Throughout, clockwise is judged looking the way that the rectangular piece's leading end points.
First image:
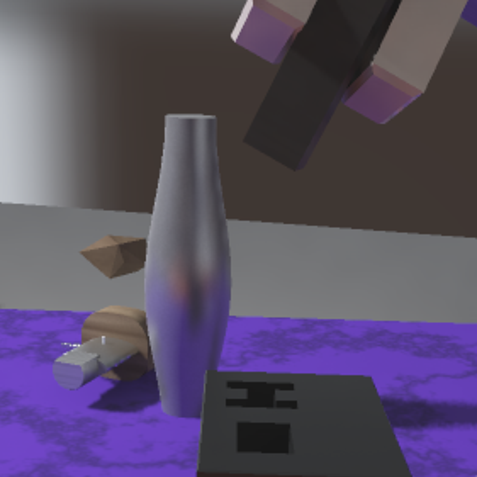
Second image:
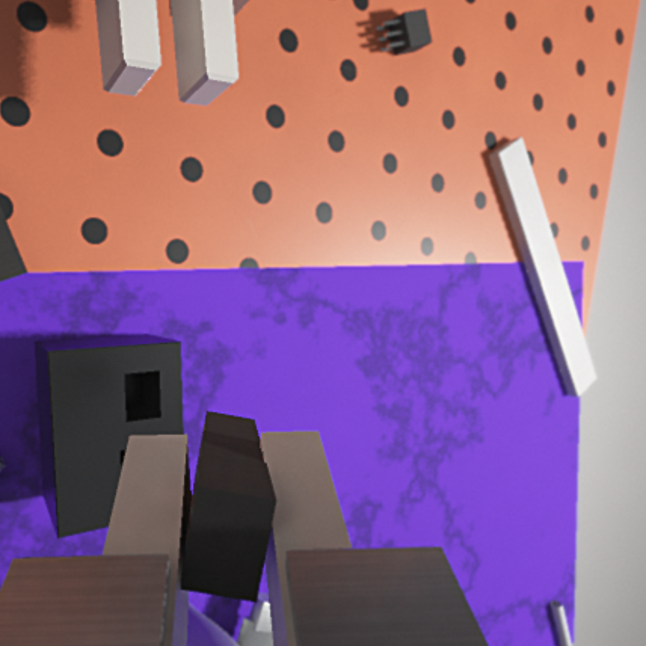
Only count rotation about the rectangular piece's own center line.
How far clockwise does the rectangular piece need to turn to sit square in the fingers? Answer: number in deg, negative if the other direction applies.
-11.9
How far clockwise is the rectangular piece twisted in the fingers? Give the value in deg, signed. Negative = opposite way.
+11.9
